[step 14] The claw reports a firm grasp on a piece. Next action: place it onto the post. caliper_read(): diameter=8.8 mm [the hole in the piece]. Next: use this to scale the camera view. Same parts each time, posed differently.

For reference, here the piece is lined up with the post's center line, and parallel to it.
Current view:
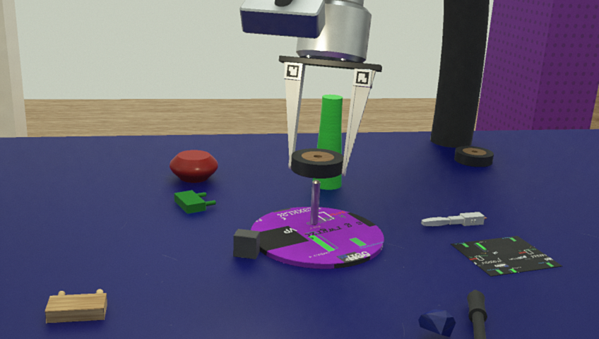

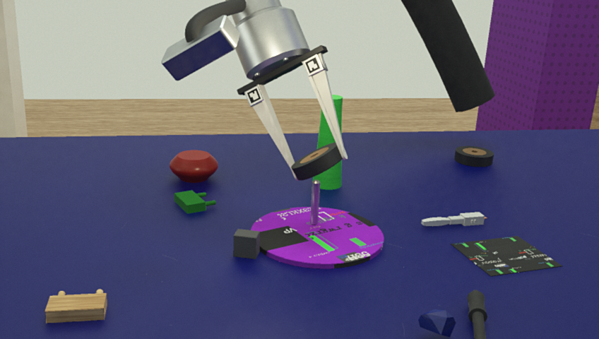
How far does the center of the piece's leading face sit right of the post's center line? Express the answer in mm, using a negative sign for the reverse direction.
3.8
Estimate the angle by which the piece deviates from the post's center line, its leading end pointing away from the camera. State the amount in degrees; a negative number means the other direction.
-6.4
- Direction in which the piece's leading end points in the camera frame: [0.47, 0.87, 0.17]
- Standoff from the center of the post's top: 14.2 mm
